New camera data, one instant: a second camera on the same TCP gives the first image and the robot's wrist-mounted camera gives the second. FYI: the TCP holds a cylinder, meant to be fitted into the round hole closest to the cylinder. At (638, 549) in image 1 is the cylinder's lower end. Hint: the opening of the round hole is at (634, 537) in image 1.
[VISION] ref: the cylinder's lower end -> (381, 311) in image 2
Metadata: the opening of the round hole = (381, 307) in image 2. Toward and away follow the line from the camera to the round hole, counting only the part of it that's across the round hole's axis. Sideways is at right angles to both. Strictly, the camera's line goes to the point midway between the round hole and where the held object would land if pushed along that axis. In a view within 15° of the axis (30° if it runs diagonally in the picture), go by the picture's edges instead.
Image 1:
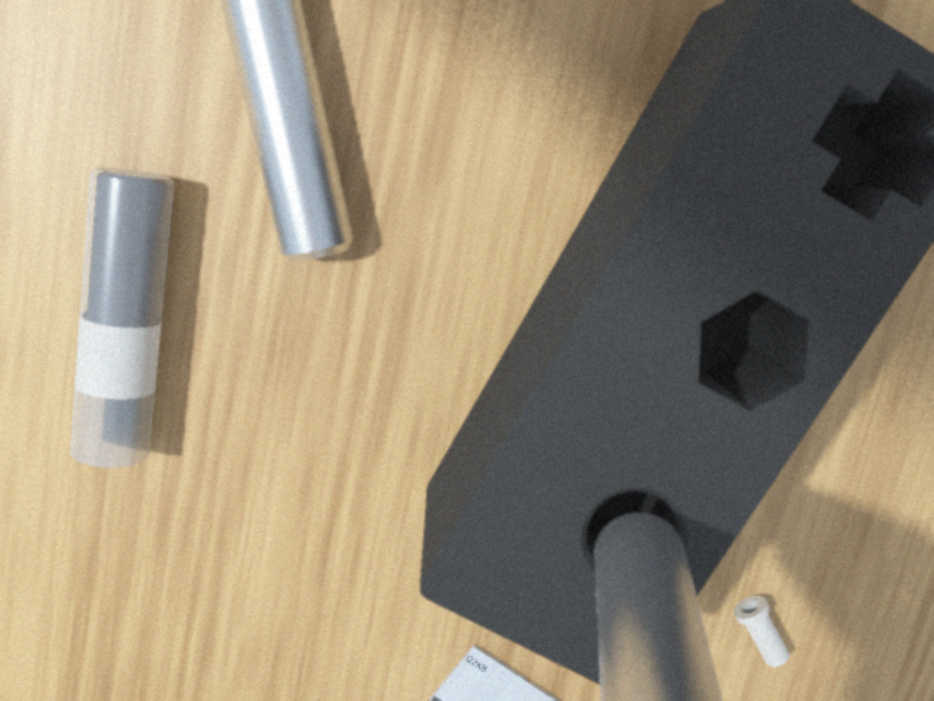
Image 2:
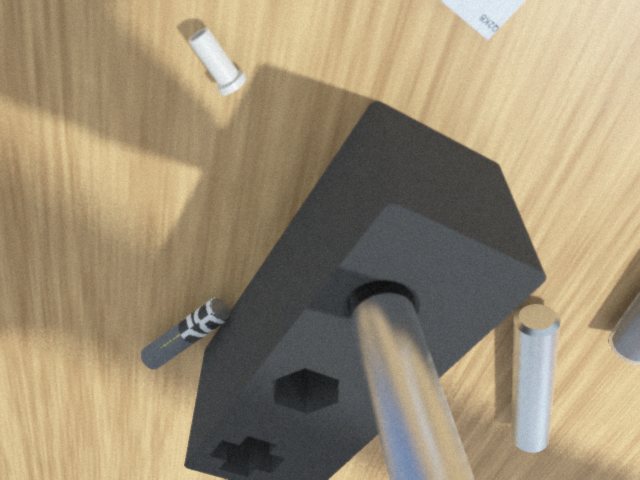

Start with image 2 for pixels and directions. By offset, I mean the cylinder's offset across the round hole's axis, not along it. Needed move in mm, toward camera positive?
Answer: -1.4 mm
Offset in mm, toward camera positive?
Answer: 1.4 mm
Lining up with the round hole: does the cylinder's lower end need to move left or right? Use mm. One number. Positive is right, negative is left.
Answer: 0.1
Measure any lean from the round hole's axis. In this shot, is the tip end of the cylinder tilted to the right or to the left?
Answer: It's tilted to the left.
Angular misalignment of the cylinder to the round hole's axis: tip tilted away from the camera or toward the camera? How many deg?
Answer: 1.2° toward
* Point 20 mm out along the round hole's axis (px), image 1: (656, 585)
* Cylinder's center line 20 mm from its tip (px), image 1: (645, 599)
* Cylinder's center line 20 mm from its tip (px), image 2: (398, 369)
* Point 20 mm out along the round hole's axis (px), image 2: (387, 365)
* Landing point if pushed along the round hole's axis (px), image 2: (380, 304)
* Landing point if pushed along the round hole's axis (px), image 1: (635, 543)
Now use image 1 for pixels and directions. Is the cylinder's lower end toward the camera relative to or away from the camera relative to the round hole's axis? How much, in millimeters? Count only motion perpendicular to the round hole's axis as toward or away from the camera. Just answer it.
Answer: 1.4 mm away
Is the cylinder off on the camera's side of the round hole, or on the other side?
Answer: the other side
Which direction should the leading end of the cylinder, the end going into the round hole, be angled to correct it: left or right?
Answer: left
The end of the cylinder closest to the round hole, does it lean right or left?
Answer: It leans right.
